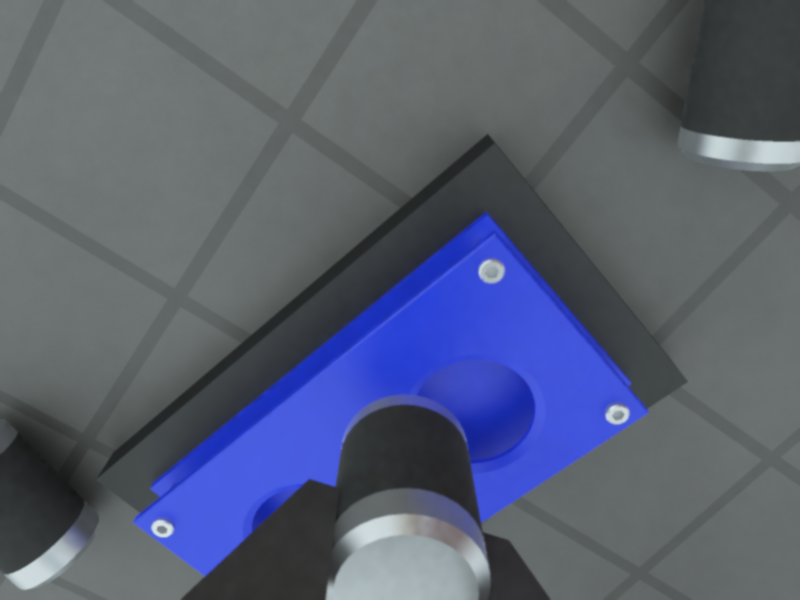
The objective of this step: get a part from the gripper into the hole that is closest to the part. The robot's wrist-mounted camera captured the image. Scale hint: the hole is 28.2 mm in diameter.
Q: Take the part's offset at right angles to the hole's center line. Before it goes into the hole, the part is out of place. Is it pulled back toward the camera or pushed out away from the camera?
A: Pulled back
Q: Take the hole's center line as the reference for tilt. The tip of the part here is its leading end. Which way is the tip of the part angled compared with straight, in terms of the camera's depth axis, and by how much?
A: Away from the camera, 5°
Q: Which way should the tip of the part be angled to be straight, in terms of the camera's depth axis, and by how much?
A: Toward the camera, 5°
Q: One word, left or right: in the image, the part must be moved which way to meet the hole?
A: right
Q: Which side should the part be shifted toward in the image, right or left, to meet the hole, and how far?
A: Right, 15.8 mm
